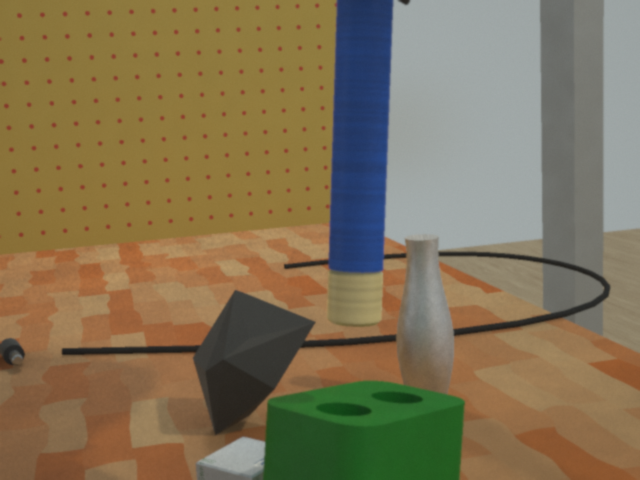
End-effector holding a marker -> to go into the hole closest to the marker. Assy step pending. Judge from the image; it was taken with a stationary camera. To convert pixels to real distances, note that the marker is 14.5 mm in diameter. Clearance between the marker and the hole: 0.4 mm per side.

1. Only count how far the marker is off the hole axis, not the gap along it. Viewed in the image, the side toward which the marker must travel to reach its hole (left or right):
Left
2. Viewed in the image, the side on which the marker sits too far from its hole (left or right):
Right
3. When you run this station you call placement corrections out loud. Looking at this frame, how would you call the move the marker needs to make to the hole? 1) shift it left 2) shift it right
1
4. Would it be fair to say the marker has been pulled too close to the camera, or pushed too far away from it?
pulled
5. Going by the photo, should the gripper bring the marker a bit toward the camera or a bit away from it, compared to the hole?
A bit away from the camera, 4.3 mm.
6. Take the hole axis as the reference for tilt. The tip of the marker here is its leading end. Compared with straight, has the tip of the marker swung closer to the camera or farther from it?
farther
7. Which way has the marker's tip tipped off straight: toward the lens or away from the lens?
Away from the lens, by 3°.
